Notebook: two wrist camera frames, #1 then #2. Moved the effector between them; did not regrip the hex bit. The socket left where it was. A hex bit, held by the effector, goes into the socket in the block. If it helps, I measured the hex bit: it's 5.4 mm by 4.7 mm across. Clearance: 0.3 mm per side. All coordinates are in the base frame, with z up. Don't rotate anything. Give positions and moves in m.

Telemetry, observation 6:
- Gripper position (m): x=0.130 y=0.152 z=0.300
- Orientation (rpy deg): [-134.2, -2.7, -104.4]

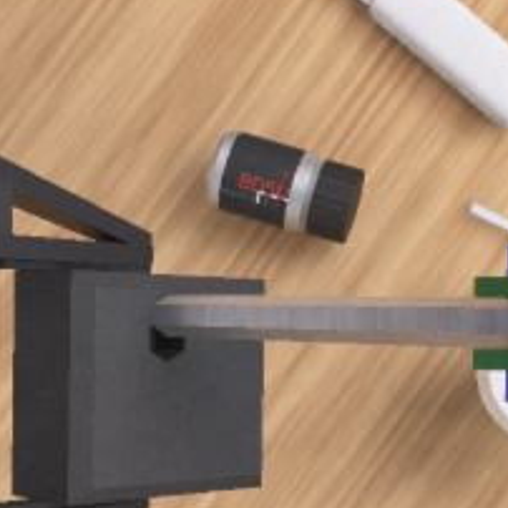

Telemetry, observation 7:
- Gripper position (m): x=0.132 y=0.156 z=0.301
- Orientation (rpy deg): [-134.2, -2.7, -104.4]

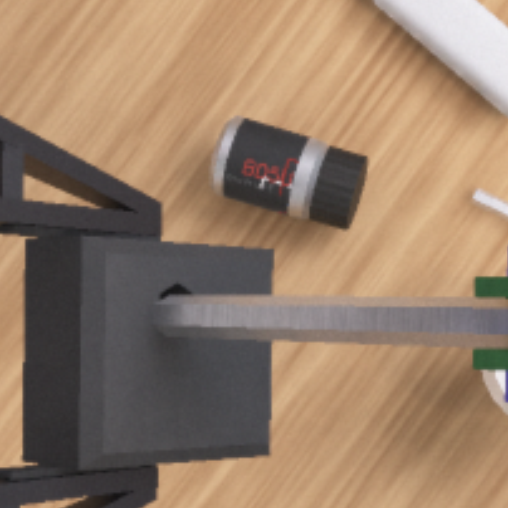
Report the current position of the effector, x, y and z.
x=0.132 y=0.156 z=0.301

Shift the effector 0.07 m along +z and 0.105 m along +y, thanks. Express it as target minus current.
x=0.000 y=0.105 z=0.070
